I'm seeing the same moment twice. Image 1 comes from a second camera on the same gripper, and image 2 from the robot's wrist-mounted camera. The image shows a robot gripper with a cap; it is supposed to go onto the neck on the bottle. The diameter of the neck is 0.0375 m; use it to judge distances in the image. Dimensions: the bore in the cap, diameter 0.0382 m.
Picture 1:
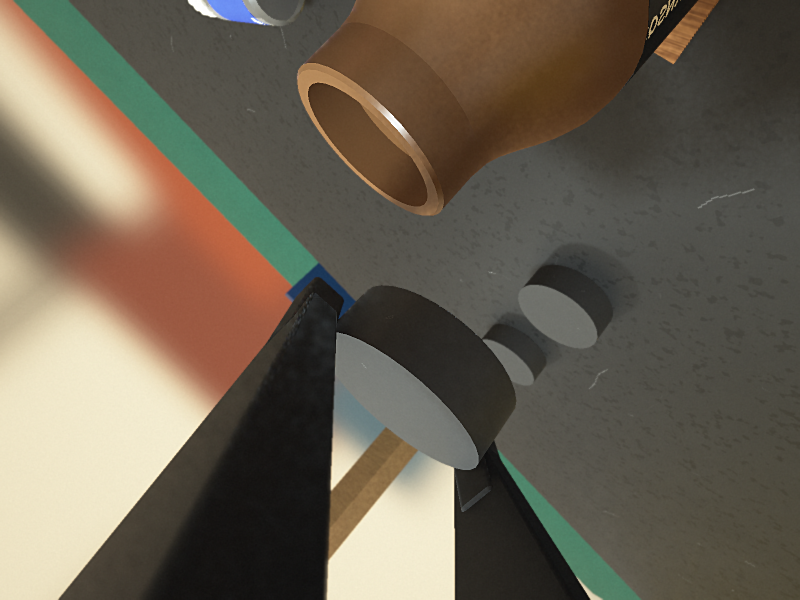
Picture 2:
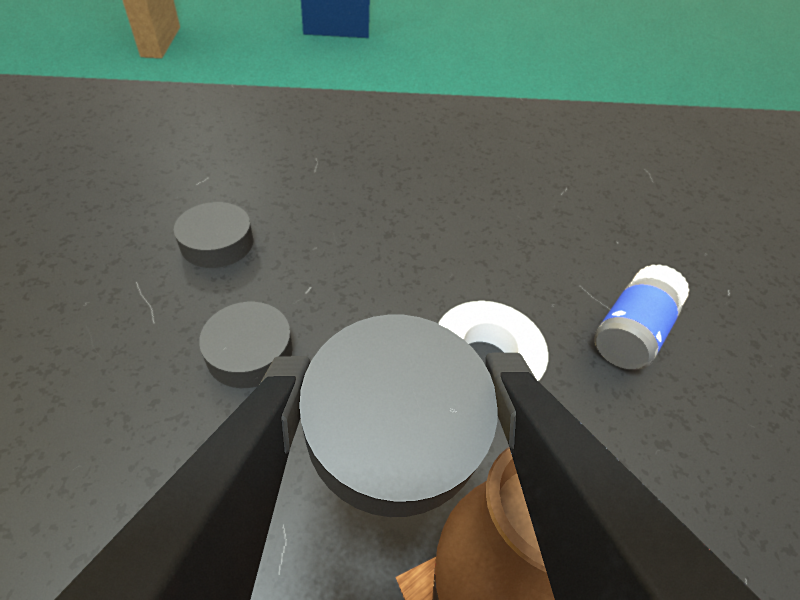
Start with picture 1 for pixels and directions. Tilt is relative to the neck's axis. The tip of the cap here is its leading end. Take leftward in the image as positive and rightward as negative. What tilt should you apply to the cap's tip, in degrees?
2°

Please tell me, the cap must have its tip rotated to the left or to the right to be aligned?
To the left.

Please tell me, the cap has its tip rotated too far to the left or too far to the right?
Too far to the right.

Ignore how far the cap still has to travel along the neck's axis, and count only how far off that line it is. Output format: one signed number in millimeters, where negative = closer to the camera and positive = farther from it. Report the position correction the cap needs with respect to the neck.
-16

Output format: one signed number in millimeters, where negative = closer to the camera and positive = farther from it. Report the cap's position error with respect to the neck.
16

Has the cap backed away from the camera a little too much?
Yes

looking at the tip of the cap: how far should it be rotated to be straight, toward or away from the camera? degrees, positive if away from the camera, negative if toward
-17°

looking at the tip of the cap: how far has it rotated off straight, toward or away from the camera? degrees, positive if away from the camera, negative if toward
+17°

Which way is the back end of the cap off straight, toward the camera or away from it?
Toward the camera, by 17°.

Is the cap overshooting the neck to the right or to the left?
right
